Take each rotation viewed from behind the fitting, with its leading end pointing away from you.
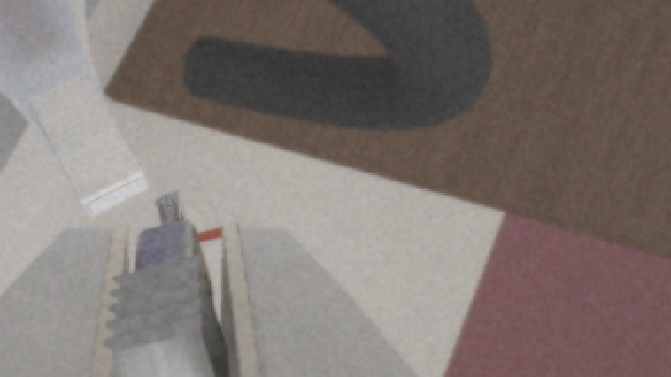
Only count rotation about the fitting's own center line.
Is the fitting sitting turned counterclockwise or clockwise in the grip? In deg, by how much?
counterclockwise, 16°

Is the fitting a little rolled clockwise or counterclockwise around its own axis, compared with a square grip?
counterclockwise
